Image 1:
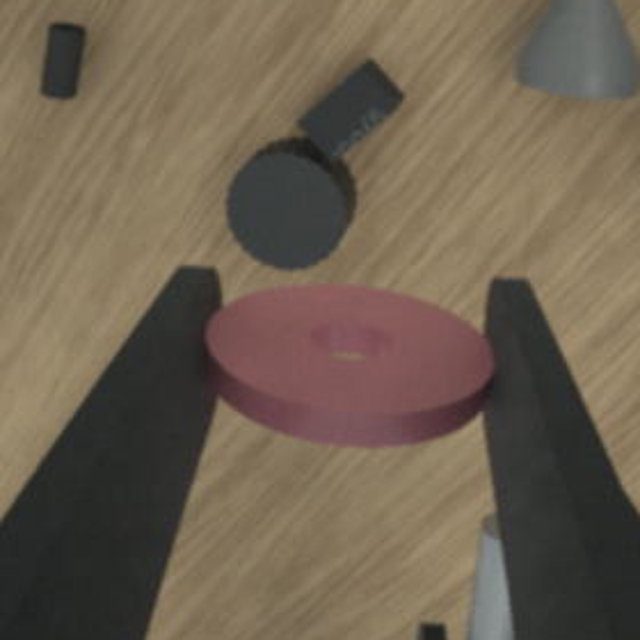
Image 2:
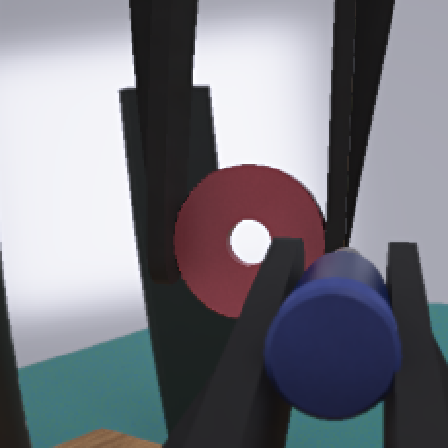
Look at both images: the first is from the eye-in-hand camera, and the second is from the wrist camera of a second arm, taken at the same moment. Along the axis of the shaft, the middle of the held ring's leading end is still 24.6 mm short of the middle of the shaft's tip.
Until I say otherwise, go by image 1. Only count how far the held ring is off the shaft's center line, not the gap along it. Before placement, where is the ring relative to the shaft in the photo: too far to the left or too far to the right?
It's too far to the left.

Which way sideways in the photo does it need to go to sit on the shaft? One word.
right

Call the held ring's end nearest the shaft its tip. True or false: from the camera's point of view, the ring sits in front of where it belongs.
True

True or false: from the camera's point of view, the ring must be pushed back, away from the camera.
True

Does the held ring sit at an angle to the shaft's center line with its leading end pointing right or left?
Left
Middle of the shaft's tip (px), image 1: (507, 522)
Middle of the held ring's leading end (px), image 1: (347, 372)
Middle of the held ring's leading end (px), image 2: (248, 242)
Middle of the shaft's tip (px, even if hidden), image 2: (346, 266)
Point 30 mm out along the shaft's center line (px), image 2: (349, 251)
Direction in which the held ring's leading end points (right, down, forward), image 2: [-0.06, 0.07, -1.00]
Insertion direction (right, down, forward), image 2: [0.01, 0.07, -1.00]
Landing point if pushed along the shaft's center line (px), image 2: (230, 253)
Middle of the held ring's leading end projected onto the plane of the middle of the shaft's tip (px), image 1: (344, 524)
